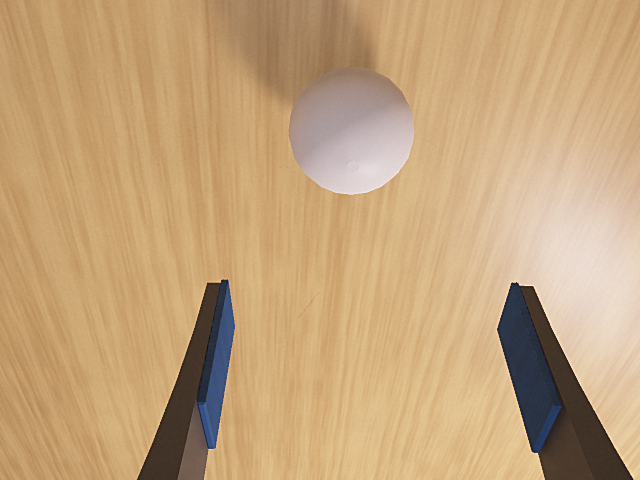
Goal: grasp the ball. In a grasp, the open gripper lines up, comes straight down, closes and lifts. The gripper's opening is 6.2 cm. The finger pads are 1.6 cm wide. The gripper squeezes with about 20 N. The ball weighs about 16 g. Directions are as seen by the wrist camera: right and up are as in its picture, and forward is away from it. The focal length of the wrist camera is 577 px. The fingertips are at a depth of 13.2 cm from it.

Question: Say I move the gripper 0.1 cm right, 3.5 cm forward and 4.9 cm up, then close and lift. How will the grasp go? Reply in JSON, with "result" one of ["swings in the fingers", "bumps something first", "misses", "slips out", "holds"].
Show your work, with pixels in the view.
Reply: Open fingertips: (254, 119) and (469, 120)
Their height above the table: 2.1 cm
Way in: clear.
The fingers overlap it by 1.6 cm from their tips.
Width at the pads: 3.6 cm
Once gripped, the pads press on it about 10° from head-on.
Weight: about 16 g
Center of mass: (351, 131), 0.5 cm horizontally from the middle of where it's gripped
The pads can hold that.
Answer: {"result": "holds"}

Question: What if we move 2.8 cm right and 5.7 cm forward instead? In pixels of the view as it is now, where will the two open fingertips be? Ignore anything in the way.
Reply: (342, 284) and (532, 285)

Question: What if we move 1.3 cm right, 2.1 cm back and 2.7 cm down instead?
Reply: (282, 453) and (606, 457)
